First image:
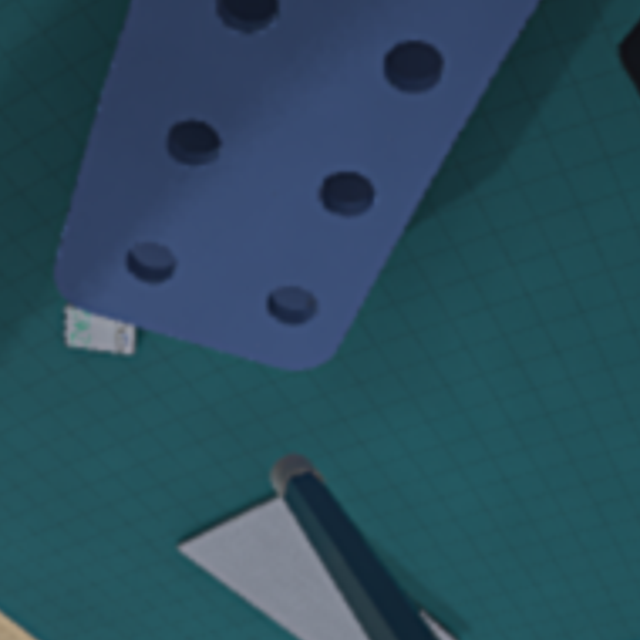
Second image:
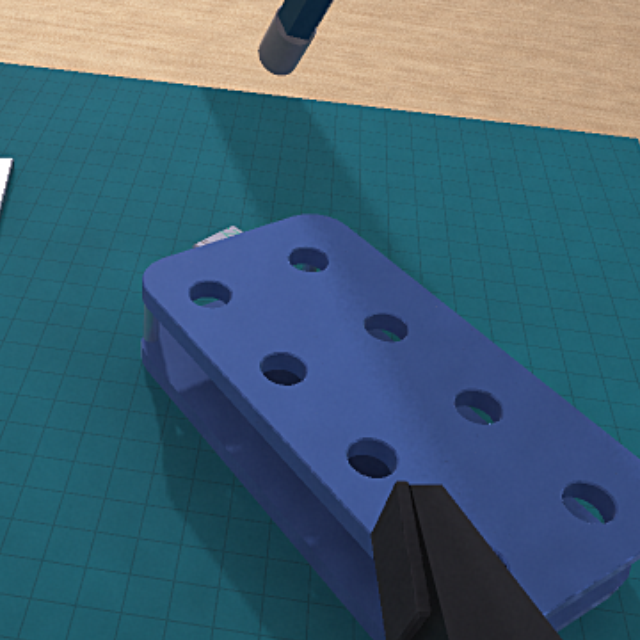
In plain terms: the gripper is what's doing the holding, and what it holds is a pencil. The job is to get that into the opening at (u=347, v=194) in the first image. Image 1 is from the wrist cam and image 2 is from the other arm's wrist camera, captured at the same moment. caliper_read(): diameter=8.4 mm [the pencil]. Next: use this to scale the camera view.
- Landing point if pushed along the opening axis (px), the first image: x=322, y=258
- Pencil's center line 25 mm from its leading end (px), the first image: x=321, y=517
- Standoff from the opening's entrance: 67.0 mm
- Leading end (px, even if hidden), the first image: x=292, y=473
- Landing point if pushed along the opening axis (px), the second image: x=238, y=328

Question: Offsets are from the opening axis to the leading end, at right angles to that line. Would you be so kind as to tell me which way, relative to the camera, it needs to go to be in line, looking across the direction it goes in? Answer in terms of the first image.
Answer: Toward the camera
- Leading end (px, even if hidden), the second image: x=276, y=58

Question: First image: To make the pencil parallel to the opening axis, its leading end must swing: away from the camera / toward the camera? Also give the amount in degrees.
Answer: Toward, 32 degrees
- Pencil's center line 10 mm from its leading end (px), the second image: x=296, y=23
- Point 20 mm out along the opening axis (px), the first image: x=339, y=247
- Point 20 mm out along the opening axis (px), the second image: x=297, y=304
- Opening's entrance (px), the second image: x=284, y=368

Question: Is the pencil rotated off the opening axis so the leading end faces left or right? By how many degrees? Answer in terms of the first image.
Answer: Left, 14 degrees

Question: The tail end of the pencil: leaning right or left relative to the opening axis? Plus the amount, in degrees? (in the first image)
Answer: Right, 14 degrees

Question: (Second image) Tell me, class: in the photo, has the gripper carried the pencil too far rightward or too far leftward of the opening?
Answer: It has carried it too far leftward.

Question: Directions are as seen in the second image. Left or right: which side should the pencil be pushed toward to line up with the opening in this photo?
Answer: right
